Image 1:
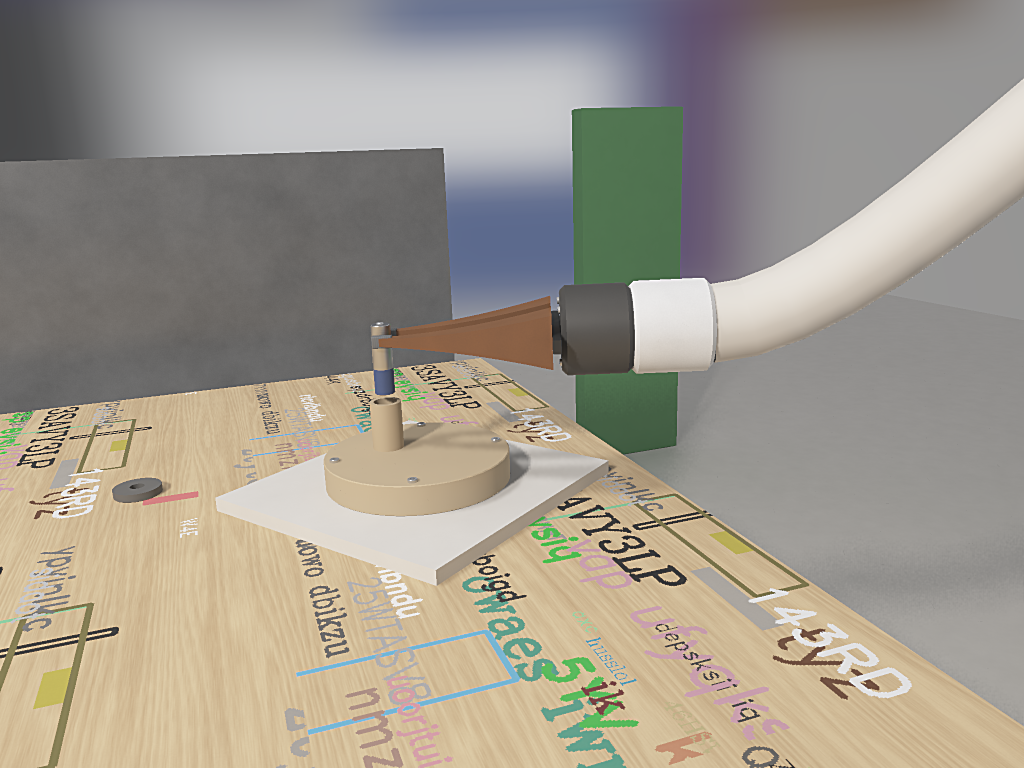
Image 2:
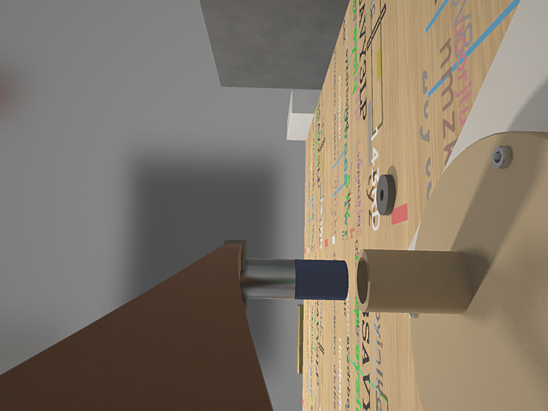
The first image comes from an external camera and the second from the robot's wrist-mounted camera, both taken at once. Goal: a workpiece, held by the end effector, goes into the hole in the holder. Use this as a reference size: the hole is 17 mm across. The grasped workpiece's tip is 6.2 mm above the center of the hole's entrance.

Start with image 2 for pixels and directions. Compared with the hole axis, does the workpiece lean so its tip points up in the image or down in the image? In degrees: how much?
0 degrees
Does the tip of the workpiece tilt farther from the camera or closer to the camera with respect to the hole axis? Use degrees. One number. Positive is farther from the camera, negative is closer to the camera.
0
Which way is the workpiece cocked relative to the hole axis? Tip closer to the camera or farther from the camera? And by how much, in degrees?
0 degrees
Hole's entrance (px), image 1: (385, 401)
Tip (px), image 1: (385, 392)
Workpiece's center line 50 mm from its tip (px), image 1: (379, 324)
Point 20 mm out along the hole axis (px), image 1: (383, 374)
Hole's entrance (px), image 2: (362, 280)
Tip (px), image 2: (345, 280)
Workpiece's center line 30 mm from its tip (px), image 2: (262, 278)
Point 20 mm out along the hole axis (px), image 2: (307, 278)
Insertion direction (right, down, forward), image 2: [1.00, 0.03, 0.02]
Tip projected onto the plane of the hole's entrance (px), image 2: (362, 280)
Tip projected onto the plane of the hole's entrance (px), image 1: (385, 401)
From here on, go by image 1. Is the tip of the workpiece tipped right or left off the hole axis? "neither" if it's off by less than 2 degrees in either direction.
neither
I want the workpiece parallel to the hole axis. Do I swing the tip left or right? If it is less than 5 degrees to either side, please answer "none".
none
